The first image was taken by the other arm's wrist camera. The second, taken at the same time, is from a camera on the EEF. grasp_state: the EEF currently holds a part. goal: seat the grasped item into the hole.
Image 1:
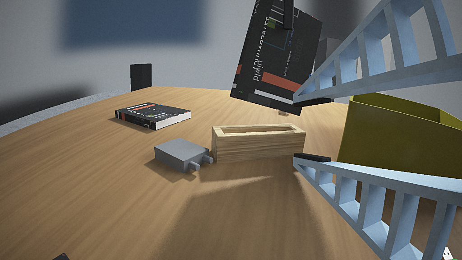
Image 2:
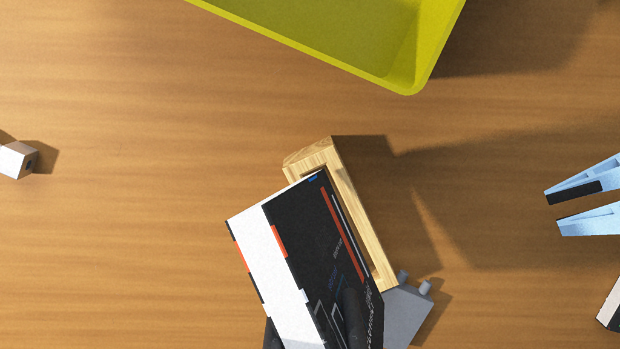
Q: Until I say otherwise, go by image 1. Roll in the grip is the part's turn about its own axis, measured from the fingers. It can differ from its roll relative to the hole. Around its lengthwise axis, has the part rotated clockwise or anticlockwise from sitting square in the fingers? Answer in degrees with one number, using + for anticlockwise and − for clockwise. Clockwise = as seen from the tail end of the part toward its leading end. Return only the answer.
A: 22.6
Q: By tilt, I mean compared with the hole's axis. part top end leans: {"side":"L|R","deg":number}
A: {"side":"R","deg":10.4}
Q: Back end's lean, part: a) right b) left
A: a
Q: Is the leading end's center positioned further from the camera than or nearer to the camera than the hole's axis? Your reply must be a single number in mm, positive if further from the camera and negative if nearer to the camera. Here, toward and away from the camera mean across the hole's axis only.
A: 1.8
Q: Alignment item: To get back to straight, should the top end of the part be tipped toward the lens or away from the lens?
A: The top end should be tipped 11.0° toward the lens.
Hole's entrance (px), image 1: (260, 128)
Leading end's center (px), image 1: (266, 106)
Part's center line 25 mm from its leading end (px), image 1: (273, 80)
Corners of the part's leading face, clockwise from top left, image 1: (229, 96), (293, 114), (299, 116), (233, 97)
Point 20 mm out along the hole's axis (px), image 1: (261, 108)
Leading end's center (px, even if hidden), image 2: (343, 240)
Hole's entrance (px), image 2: (343, 229)
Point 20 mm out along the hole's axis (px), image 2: (346, 246)
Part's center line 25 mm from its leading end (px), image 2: (337, 254)
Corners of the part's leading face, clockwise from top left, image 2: (303, 177), (323, 169), (383, 302), (362, 309)
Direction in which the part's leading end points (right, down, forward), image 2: [0.18, -0.10, 0.98]
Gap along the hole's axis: 21.8 mm
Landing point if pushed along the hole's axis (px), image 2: (339, 222)
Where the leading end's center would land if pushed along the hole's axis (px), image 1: (264, 128)
